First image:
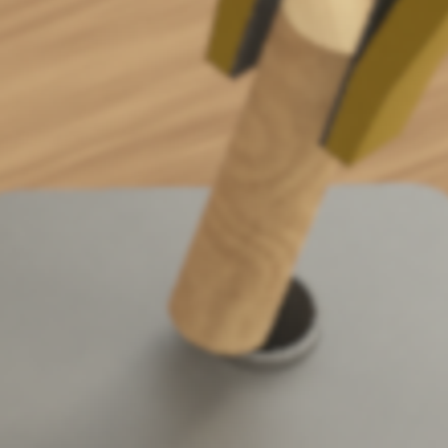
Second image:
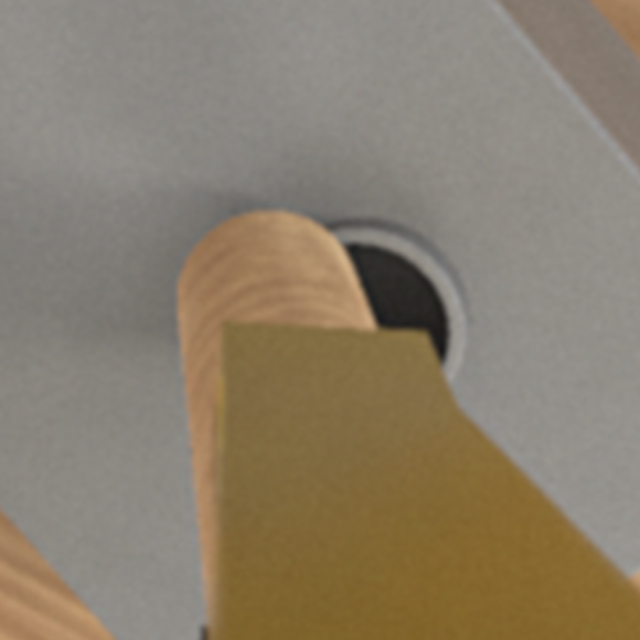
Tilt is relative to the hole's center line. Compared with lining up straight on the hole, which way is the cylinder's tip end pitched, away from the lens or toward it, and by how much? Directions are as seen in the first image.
Toward the lens, 15°

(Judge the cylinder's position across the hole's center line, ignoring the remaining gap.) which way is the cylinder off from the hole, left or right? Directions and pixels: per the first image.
left

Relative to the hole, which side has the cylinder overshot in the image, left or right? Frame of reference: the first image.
Left

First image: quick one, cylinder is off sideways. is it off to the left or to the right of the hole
to the left

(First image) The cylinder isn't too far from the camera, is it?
No, it isn't.

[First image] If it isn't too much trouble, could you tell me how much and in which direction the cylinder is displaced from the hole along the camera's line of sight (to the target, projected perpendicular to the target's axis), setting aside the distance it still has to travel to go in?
6.4 mm toward the camera

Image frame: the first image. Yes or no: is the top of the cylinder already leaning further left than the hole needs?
no

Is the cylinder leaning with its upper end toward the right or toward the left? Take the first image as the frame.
Its upper end is leaning toward the right.
